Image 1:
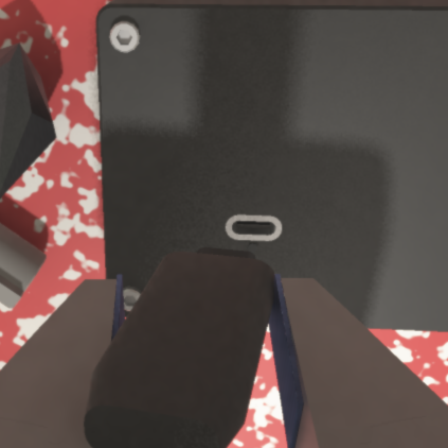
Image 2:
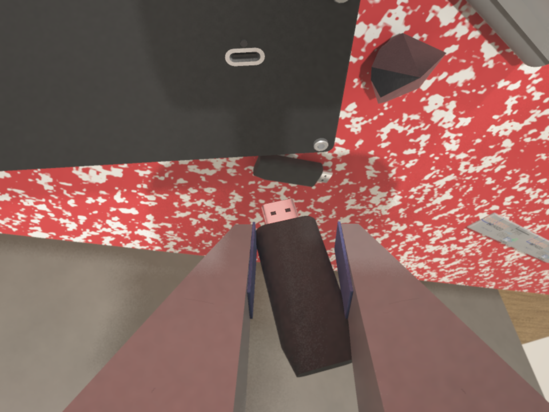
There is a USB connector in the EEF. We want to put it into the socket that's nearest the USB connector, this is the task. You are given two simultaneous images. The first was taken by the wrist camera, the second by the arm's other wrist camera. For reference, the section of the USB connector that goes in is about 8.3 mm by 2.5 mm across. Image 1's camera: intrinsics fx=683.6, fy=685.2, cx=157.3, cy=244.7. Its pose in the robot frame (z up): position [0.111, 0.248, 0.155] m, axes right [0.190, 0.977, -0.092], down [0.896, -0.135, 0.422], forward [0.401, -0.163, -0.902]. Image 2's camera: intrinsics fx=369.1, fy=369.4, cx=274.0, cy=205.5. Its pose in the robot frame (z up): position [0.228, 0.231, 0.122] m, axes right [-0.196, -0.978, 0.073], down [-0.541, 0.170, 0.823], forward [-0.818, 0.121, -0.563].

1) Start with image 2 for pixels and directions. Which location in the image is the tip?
[277, 203]
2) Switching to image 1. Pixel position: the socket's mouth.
[253, 227]
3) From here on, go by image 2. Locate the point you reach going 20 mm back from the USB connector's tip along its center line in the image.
[299, 276]
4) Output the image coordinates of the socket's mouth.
[244, 57]
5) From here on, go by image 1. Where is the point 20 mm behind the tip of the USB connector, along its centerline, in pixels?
[196, 327]
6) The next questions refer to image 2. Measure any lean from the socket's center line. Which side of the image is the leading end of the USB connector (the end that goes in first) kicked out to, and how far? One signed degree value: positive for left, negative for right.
10°
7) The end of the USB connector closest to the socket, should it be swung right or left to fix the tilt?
It should be swung right.
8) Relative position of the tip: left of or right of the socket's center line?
right
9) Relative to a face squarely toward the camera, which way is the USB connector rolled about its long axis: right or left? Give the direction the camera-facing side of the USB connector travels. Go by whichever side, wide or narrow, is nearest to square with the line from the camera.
right
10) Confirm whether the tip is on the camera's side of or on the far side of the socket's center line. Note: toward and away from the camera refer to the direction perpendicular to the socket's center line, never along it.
far side
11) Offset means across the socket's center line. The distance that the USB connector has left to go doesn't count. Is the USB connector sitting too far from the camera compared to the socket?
Yes
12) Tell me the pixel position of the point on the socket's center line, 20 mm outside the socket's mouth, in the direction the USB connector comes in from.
[247, 104]
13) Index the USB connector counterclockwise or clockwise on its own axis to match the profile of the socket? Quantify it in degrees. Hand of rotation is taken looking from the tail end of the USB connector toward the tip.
1 degree clockwise
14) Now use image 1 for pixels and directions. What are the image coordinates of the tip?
[226, 256]
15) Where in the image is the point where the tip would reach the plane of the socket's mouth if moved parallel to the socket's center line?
[226, 162]
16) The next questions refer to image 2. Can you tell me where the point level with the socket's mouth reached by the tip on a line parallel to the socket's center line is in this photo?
[267, 94]
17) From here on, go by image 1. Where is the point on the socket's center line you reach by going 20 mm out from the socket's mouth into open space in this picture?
[257, 273]
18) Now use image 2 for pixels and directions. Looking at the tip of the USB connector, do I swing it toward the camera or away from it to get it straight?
Away
